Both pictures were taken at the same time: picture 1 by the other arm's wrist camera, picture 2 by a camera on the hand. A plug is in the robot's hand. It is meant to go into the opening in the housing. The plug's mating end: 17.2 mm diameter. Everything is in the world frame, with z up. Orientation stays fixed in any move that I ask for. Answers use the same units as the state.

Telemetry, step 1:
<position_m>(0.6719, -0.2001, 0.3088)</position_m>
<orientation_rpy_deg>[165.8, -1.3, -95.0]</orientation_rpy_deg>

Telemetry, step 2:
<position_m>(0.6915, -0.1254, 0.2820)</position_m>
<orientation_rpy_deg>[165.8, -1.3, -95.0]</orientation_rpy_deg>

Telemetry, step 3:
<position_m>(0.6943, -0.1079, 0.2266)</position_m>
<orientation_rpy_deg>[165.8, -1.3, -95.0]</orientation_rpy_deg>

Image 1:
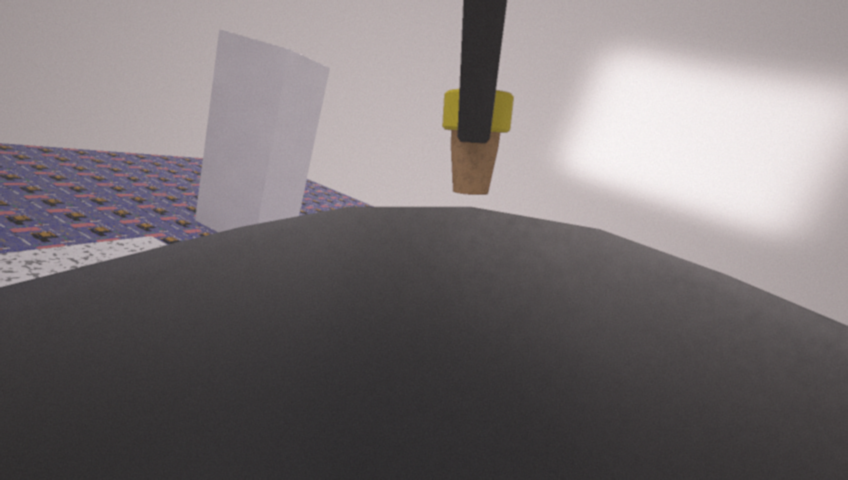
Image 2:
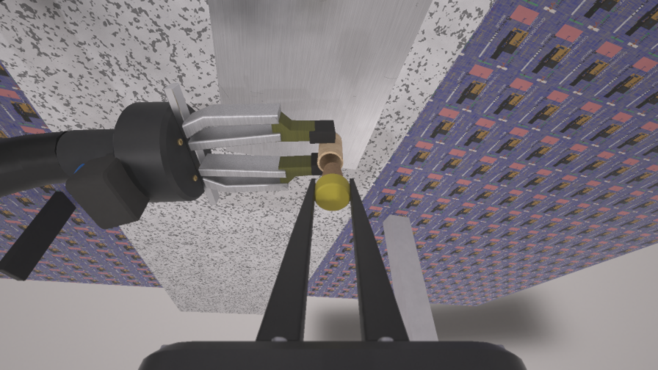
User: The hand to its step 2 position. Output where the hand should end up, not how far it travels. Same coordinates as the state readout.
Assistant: (0.6915, -0.1254, 0.2820)
